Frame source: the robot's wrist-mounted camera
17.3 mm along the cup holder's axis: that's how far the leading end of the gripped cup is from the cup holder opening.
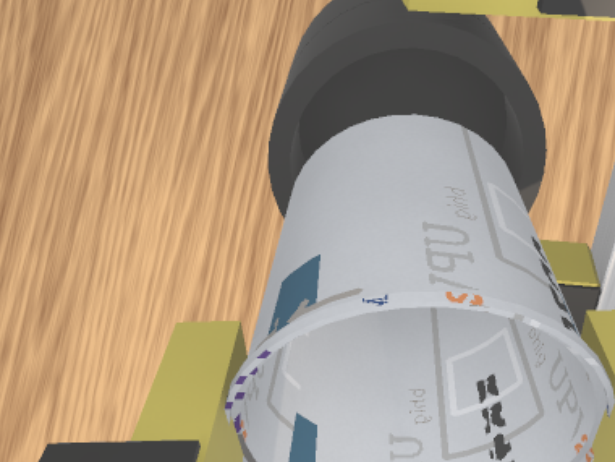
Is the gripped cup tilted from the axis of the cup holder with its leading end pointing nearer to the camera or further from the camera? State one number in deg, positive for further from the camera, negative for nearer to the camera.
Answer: -8
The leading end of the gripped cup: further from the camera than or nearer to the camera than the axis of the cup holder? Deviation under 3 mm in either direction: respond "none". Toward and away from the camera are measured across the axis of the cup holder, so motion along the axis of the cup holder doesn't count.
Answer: further
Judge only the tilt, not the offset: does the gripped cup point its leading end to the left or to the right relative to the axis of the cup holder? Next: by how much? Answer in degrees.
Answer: right, 1°
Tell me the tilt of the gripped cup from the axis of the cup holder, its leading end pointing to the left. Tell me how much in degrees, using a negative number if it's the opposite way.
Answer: -1
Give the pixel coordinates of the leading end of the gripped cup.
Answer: (402, 220)
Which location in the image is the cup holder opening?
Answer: (406, 170)
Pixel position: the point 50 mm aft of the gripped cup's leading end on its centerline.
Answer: (413, 389)
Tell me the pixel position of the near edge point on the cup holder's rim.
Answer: (395, 49)
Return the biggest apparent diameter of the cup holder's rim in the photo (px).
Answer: 234 px
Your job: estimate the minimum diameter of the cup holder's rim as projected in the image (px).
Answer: 218 px
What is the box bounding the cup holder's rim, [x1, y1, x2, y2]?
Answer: [290, 49, 523, 268]
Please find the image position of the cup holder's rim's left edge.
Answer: (292, 183)
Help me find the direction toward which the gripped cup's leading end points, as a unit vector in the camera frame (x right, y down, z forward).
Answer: [0.00, -0.72, 0.70]
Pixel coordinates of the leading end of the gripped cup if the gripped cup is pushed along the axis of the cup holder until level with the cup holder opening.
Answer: (399, 187)
